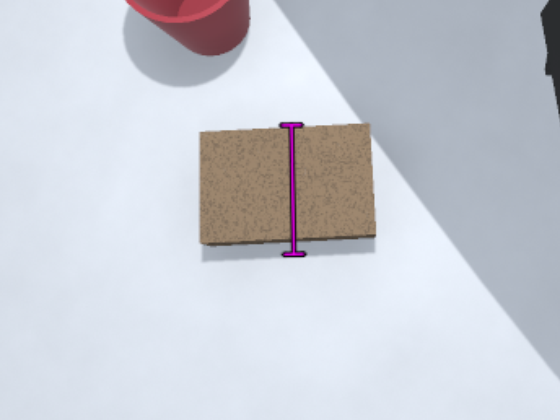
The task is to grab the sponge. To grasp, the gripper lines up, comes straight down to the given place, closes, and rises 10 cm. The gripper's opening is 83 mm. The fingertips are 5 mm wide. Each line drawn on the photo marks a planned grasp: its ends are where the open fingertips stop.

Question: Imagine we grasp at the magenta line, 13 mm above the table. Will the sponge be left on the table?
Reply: No.
